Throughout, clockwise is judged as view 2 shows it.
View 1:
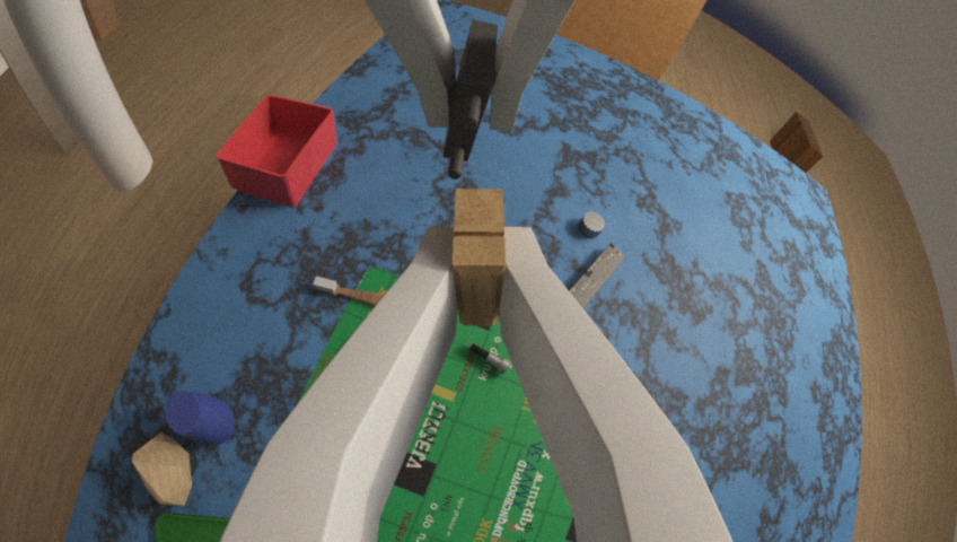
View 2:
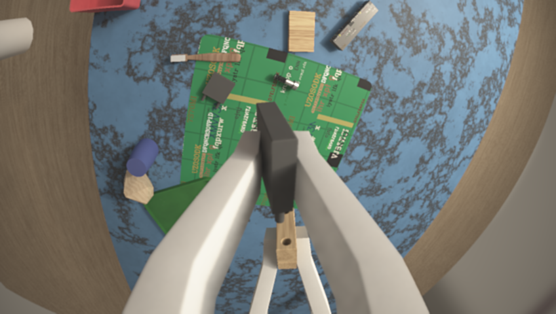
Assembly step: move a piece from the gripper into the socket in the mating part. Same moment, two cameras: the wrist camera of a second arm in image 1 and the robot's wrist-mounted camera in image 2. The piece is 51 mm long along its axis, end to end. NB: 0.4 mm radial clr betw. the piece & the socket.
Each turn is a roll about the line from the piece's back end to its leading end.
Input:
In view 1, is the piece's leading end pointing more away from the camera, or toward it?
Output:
Toward
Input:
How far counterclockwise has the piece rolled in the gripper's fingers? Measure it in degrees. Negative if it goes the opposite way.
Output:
13
